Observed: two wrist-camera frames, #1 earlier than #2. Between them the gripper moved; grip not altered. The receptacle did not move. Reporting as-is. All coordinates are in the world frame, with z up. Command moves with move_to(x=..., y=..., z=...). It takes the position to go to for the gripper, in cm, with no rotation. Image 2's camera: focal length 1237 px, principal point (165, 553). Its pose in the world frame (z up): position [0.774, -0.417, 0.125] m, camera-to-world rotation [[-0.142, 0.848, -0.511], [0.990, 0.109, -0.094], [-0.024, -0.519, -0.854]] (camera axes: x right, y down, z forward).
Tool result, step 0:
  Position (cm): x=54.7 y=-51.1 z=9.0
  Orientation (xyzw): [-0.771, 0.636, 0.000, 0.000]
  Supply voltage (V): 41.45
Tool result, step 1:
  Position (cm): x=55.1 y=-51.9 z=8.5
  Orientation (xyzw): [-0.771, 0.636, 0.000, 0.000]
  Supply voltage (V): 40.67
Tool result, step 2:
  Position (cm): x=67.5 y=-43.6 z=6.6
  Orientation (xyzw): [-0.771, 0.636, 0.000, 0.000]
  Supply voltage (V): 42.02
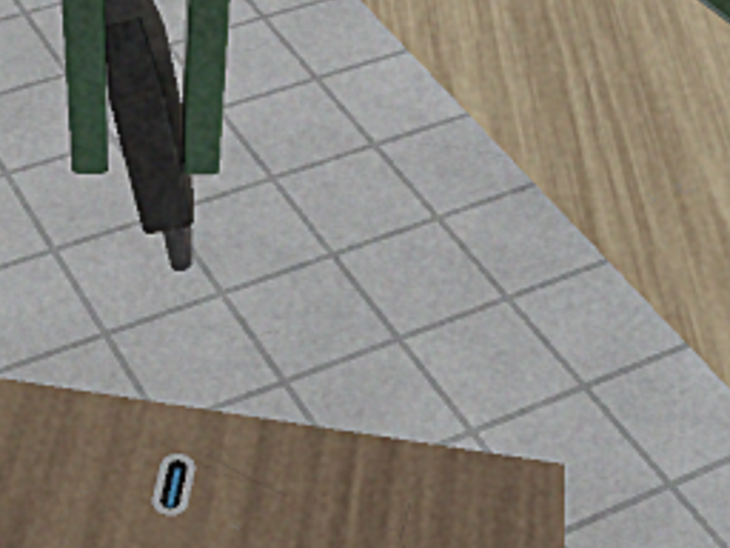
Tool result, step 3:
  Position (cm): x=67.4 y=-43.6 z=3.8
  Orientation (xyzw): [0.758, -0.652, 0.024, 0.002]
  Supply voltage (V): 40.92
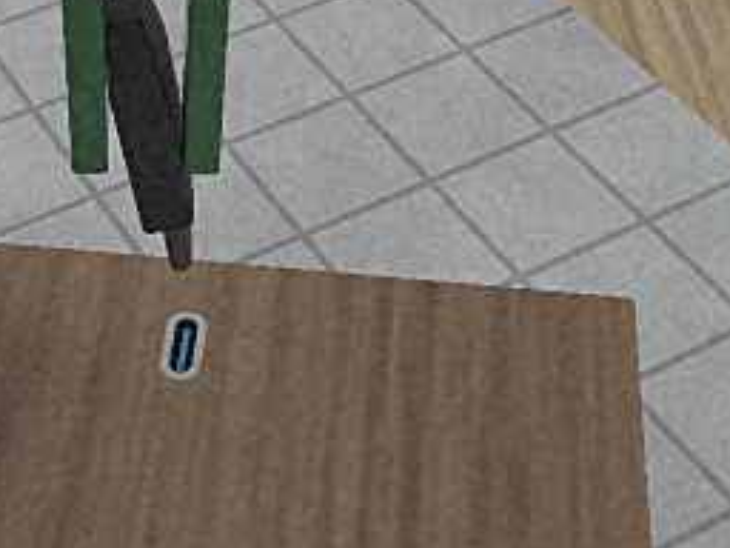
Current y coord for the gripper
-43.6
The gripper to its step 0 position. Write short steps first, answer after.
Now at x=67.4 y=-43.6 z=3.8
Move by x=-12.7 y=-7.5 z=5.2
x: 67.4 - 12.7 = 54.7
y: -43.6 - 7.5 = -51.1
z: 3.8 + 5.2 = 9.0
Answer: move_to(x=54.7, y=-51.1, z=9.0)
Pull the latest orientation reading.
[0.758, -0.652, 0.024, 0.002]
